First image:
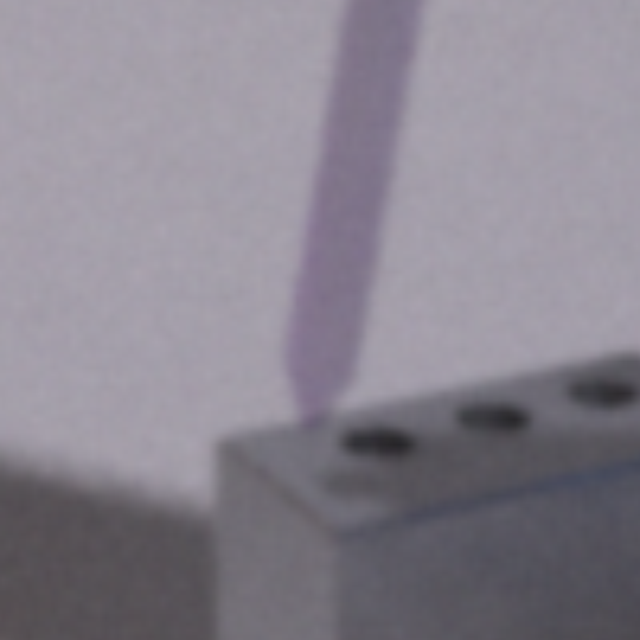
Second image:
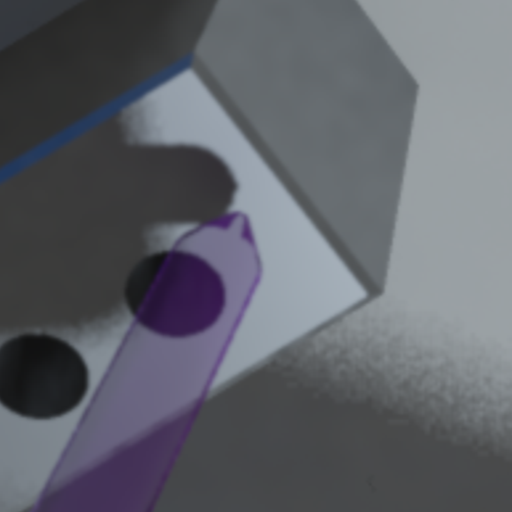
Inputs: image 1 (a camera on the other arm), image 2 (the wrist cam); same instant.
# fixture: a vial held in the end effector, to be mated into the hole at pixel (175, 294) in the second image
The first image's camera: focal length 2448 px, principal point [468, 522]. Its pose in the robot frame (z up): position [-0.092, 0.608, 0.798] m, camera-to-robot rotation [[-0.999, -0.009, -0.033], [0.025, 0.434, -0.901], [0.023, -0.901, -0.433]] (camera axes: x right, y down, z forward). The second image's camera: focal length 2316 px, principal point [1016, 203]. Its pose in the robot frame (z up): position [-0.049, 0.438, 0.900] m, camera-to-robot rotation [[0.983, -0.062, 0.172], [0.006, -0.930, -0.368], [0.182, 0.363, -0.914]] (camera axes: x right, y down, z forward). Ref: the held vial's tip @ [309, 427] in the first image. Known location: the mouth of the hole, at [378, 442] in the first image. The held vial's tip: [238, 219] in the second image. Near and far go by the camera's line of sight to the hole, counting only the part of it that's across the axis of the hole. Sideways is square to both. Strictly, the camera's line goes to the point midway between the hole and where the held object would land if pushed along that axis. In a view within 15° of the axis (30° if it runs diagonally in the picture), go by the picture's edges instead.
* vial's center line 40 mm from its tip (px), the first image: [372, 72]
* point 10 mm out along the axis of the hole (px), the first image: [379, 363]
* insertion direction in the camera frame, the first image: [-0.02, 0.90, 0.43]
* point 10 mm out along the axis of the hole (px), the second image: [159, 336]
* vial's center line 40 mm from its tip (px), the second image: [101, 494]
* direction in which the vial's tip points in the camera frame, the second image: [-0.01, -0.54, 0.84]
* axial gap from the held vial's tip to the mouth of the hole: 6.1 mm
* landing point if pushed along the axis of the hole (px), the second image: [246, 196]
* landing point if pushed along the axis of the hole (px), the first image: [309, 476]
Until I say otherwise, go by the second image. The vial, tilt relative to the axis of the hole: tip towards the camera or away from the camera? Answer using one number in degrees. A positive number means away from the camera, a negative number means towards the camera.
-14.4
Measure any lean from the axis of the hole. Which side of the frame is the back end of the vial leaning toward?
Left
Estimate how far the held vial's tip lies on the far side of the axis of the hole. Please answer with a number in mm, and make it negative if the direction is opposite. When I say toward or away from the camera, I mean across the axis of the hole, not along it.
-12.1
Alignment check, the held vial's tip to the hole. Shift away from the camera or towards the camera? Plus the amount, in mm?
away, 12.1 mm
